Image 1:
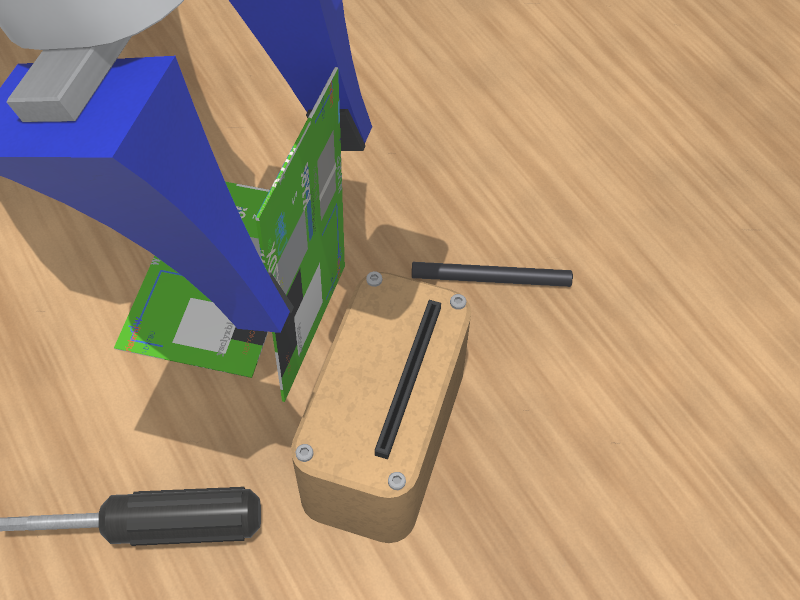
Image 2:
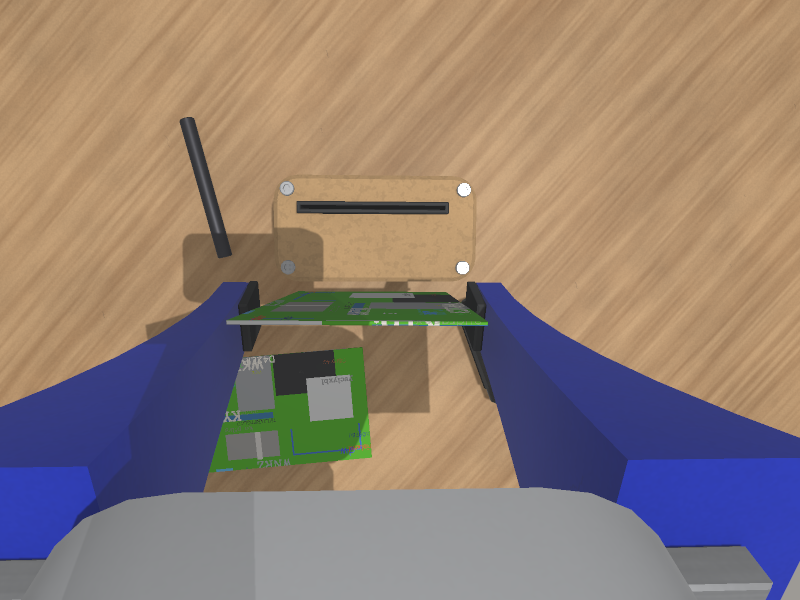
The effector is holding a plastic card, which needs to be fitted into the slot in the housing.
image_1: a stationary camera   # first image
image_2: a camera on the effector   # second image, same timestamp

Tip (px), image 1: (314, 331)
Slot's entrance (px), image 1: (409, 372)
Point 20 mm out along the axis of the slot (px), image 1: (410, 341)
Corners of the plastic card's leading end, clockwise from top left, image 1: (340, 269), (343, 270), (286, 398), (283, 397)
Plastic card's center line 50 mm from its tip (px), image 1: (306, 230)
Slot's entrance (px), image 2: (373, 207)
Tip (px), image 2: (372, 292)
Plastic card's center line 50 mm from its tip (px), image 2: (365, 306)
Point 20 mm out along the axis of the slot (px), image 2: (374, 202)
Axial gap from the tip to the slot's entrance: 9 mm
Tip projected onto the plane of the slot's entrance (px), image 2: (371, 291)
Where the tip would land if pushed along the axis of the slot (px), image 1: (316, 345)
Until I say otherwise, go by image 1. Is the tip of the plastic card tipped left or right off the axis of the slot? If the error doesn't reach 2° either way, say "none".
none
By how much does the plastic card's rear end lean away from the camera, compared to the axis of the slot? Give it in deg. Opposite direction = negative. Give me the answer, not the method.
3
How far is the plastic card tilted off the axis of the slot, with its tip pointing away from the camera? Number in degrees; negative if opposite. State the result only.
-3
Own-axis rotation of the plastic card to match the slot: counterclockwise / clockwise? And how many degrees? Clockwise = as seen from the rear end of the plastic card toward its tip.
0°
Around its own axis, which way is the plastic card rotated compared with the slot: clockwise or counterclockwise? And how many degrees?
0°
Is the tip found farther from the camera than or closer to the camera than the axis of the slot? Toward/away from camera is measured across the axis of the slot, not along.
Farther
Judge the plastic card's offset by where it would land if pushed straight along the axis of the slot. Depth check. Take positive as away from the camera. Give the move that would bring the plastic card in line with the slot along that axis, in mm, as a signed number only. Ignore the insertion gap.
-12
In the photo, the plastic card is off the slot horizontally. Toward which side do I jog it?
The right side
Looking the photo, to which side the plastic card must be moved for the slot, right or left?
Right
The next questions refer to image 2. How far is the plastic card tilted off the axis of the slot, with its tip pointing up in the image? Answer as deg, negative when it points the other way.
0
